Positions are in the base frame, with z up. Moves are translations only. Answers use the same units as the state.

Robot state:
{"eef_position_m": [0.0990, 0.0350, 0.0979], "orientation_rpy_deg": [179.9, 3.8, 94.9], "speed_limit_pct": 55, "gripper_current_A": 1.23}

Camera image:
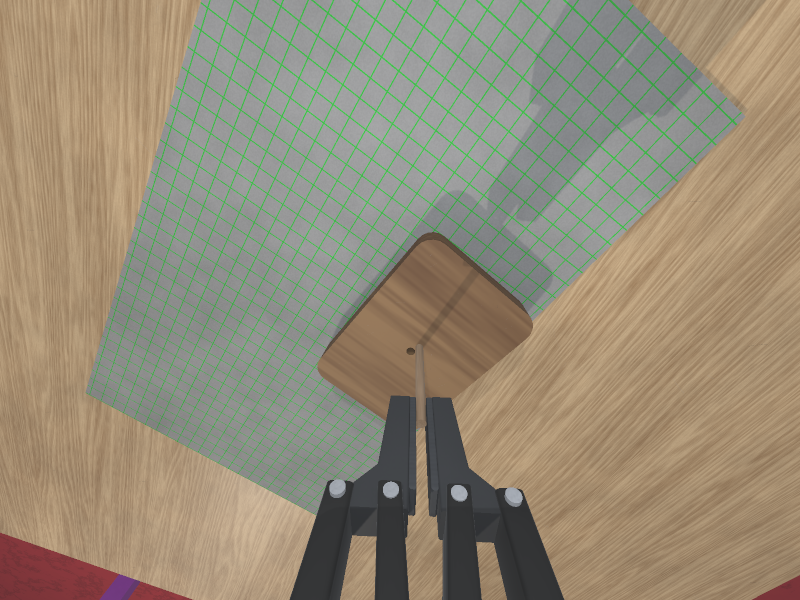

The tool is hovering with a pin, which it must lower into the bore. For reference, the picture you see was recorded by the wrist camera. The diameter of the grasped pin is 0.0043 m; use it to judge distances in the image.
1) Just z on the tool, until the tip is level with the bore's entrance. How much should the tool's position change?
[0.0000, 0.0000, -0.0003]
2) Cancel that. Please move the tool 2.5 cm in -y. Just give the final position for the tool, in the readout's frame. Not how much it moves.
[0.0990, 0.0100, 0.0979]
